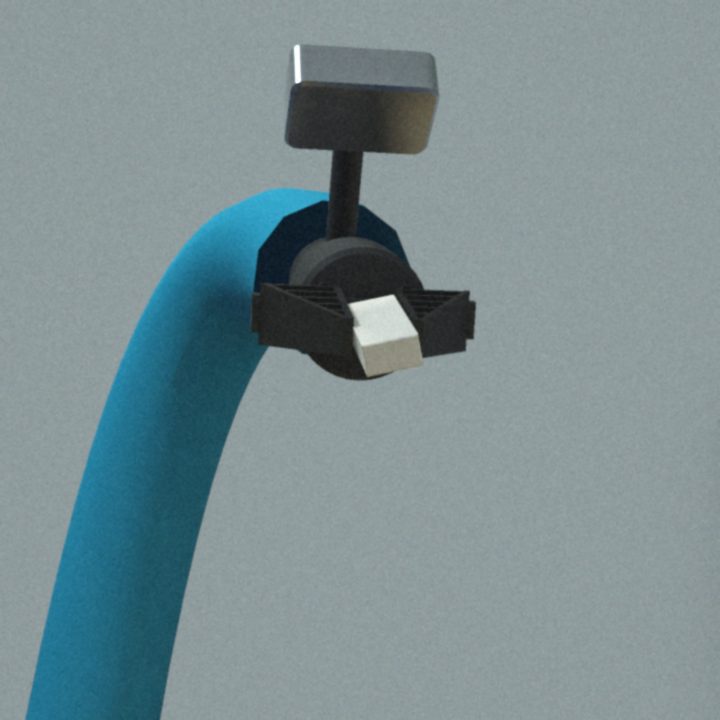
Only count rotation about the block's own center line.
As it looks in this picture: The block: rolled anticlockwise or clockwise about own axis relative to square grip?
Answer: anticlockwise
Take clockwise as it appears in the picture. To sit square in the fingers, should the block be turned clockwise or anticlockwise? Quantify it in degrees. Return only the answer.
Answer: clockwise, 14°
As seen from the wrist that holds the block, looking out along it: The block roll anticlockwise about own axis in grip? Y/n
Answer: no
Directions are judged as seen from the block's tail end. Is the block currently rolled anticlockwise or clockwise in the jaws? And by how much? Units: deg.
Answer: clockwise, 14°
